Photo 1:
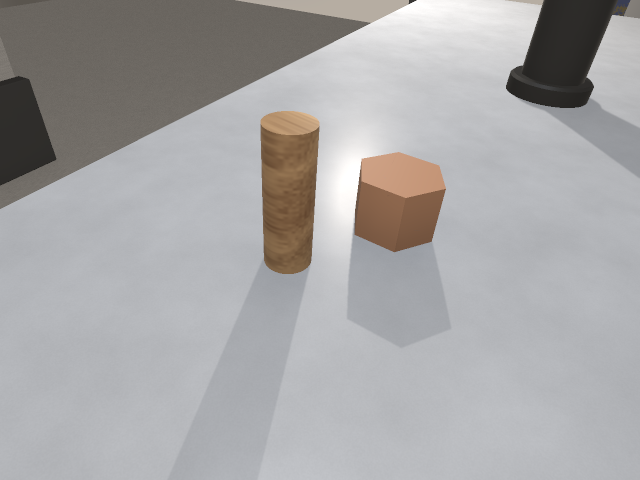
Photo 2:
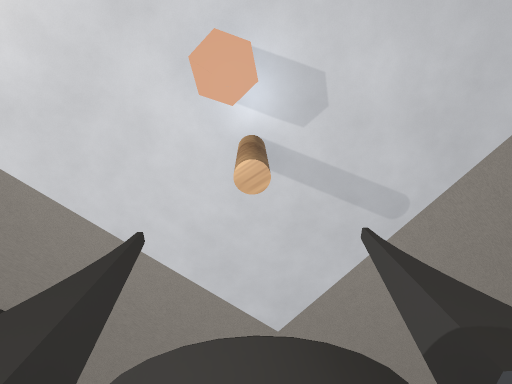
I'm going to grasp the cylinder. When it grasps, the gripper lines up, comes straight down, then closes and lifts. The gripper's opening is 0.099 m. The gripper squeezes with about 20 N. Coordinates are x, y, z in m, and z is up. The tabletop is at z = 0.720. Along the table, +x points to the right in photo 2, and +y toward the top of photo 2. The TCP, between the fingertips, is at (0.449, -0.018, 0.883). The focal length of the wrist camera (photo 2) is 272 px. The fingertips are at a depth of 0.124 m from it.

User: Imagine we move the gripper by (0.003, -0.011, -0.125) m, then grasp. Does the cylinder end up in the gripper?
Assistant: Yes

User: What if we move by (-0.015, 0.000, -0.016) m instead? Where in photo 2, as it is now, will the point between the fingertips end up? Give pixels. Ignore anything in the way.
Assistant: (222, 217)

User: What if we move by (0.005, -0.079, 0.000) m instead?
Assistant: (261, 351)

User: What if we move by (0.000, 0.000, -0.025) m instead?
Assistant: (253, 209)

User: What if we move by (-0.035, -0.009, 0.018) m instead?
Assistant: (166, 278)

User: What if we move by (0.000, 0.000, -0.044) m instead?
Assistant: (252, 194)

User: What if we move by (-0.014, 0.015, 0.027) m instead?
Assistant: (211, 241)

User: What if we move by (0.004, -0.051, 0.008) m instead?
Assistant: (261, 329)

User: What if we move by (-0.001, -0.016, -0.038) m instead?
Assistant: (251, 222)
